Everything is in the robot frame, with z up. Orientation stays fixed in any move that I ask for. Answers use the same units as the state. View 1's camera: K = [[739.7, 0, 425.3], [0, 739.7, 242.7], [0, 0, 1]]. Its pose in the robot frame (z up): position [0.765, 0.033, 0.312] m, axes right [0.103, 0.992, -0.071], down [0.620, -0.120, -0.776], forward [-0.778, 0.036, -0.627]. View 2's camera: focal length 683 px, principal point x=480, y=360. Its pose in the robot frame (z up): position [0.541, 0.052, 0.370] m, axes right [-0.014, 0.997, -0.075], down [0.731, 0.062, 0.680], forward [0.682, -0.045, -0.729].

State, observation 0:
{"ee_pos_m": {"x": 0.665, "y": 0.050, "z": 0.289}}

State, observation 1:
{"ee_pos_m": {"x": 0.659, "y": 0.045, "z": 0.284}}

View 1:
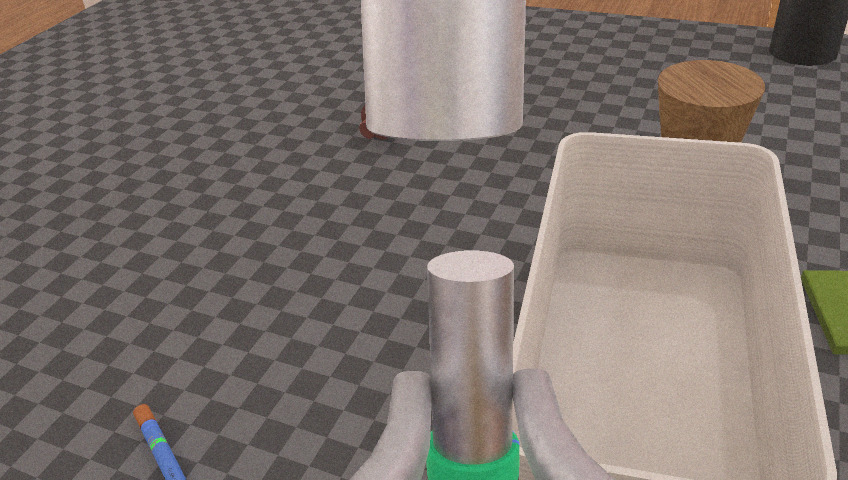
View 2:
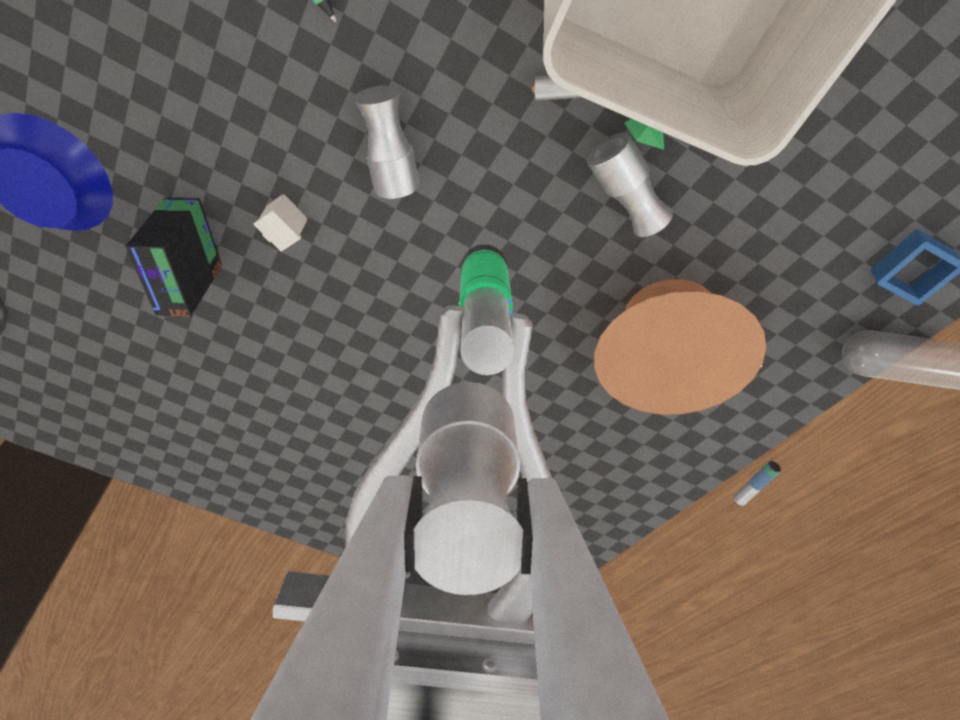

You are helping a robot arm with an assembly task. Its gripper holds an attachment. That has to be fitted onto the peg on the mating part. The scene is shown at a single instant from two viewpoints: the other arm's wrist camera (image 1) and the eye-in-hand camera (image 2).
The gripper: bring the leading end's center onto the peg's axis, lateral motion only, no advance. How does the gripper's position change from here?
{"x": -0.008, "y": 0.005, "z": -0.003}
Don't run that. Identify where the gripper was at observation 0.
{"x": 0.665, "y": 0.050, "z": 0.289}
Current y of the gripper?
0.045 m
